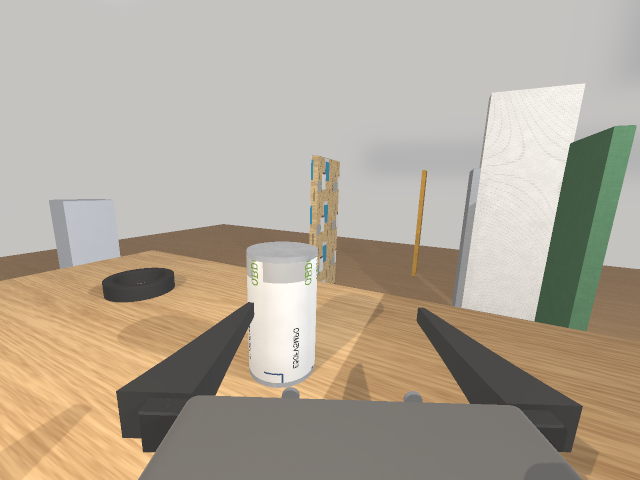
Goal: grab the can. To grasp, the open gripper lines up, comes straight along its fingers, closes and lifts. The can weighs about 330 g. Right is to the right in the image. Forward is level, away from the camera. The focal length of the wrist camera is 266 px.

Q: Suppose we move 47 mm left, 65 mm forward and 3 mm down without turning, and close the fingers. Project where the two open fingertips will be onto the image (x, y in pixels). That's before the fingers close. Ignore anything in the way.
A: (215, 275) and (331, 278)

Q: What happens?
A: The fingers miss it, and close on air.
